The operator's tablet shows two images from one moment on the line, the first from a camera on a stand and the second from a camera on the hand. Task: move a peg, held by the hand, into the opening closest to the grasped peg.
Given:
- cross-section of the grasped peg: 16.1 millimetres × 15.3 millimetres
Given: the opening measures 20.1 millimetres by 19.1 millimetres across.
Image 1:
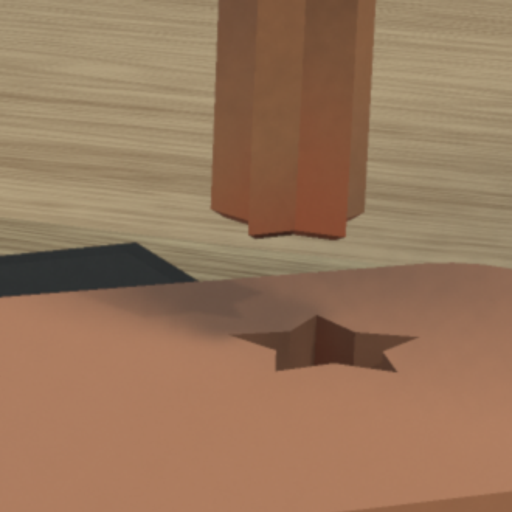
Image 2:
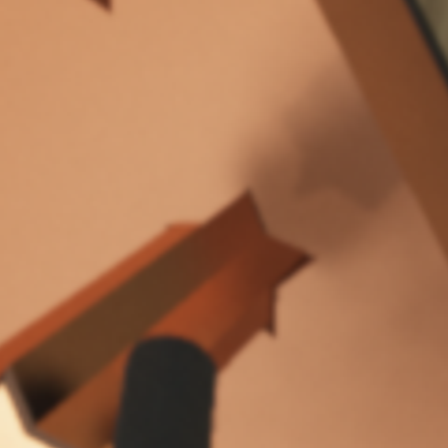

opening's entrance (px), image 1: (327, 345)
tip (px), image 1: (290, 224)
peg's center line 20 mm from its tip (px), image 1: (298, 34)
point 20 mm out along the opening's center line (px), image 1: (337, 158)
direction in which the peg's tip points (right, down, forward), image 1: [-0.07, 0.95, 0.31]
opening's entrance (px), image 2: (237, 265)
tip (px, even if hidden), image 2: (239, 256)
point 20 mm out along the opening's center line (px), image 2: (185, 311)
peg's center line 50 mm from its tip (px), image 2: (71, 399)
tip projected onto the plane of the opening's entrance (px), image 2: (266, 232)
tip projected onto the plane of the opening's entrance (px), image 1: (285, 331)

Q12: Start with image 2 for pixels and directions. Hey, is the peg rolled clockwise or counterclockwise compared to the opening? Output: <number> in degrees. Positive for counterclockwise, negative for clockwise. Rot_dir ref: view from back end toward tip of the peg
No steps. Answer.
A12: 0

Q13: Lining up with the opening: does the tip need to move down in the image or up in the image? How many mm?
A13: down, 4.7 mm

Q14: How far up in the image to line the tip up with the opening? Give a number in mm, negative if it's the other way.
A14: -4.7

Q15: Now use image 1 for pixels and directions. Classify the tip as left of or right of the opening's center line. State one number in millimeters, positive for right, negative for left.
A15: -4.5

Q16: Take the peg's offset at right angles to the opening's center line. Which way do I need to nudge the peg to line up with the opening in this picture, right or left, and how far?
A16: Right, 4.5 mm
